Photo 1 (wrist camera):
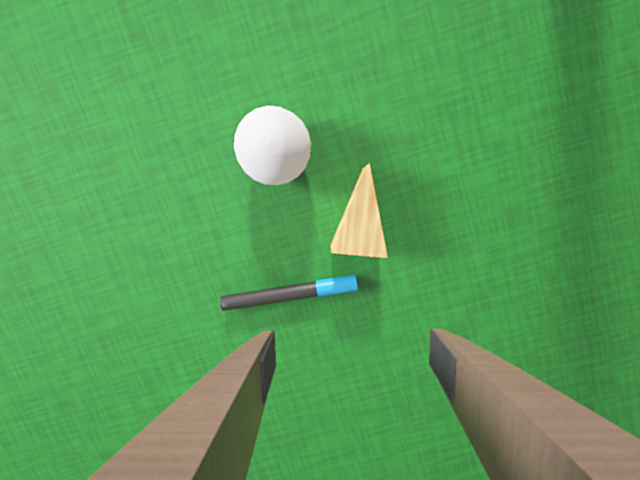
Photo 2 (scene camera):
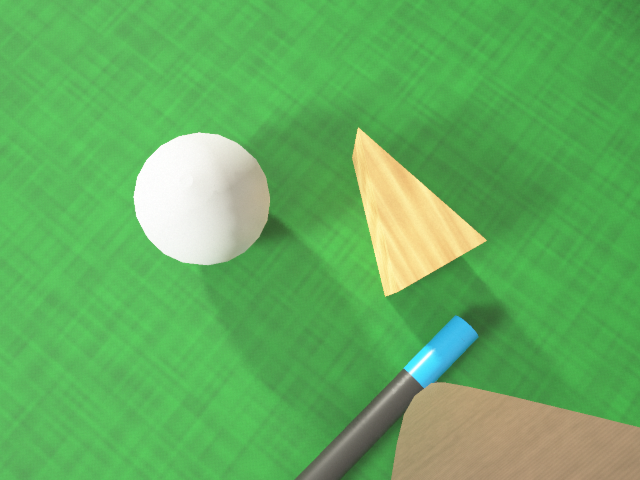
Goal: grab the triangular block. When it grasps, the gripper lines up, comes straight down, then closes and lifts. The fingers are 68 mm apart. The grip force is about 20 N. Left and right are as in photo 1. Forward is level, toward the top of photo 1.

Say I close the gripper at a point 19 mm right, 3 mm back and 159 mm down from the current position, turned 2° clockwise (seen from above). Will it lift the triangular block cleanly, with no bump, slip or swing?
No.
